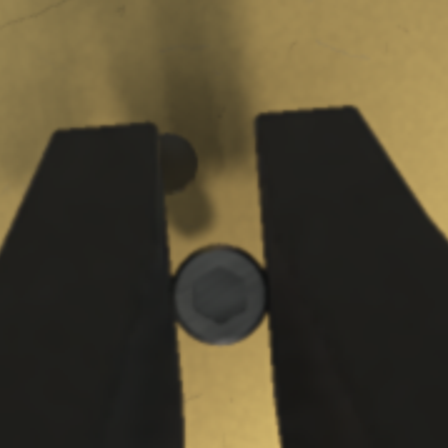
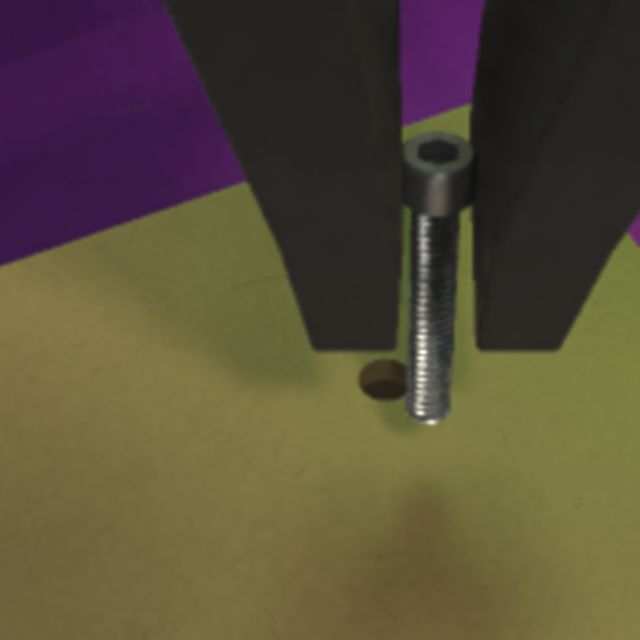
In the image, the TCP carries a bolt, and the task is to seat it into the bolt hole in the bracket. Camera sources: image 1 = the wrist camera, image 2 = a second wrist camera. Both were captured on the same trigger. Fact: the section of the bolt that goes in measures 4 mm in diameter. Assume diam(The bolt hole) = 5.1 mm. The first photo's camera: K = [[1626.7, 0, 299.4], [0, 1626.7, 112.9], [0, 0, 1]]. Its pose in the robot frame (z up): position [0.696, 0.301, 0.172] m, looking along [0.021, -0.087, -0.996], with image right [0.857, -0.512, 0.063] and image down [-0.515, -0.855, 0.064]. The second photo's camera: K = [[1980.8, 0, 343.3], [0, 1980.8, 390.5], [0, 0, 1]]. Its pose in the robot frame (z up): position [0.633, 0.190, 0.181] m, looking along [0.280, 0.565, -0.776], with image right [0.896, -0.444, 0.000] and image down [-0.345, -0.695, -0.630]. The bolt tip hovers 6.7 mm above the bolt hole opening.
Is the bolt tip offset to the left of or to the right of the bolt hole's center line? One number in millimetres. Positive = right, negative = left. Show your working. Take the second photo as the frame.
Leading end at (427, 409), bolt hole at (385, 379)
Gap along the axis ≈ 6.7 mm
Pushed straight in, it lands at (425, 456)
Its miss has a component of 42.7 px right
Scale that way ≈ 11.07 px/mm
Offset = 42.7 / 11.07 = 3.9 mm
So: 3.9
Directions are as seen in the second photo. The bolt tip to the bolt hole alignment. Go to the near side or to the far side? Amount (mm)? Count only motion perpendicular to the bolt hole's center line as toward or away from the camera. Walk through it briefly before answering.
Leading end at (427, 409), bolt hole at (385, 379)
Gap along the axis ≈ 6.7 mm
Pushed straight in, it lands at (425, 456)
Its miss has a component of 74.6 px to the near side
Scale that way ≈ 8.68 px/mm
Offset = 74.6 / 8.68 = 8.6 mm
So: far side, 8.6 mm
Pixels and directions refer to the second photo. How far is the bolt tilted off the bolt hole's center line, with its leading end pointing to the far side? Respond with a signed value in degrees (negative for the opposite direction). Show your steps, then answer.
Leading end at (427, 409)
20 mm back along its center line: (435, 227)
If it were straight, that would be at (436, 250)
The difference has a component of 25.1 px to the far side
At about 9.21 px/mm, that's 25.1 / 9.21 = 2.7 mm
Its back end leans asin(2.7 / 20) = 8° that way, so its leading end points to the near side
So: -8
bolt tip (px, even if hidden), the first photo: (219, 281)
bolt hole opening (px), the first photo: (166, 164)
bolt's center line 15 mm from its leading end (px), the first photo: (219, 288)
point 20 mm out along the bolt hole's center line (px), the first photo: (161, 191)
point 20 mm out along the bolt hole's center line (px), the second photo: (389, 228)
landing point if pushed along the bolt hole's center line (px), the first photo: (217, 267)
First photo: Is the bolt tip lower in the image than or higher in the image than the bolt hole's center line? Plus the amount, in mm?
lower, 8.5 mm
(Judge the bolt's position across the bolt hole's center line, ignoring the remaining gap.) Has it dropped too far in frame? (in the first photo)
Yes
